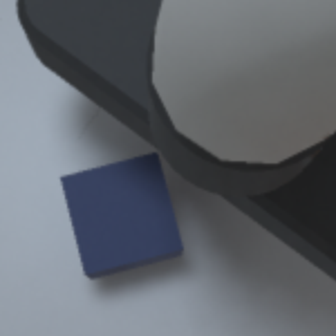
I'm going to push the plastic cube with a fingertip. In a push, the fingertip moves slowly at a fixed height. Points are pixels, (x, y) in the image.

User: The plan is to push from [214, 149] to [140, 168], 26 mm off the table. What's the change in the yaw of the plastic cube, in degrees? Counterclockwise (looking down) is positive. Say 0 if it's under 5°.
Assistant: 27
